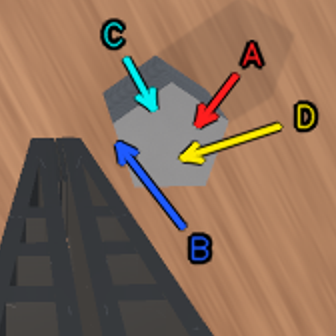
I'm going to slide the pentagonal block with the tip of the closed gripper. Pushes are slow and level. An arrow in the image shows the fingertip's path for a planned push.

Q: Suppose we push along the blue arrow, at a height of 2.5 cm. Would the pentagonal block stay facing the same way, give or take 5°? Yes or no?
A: No
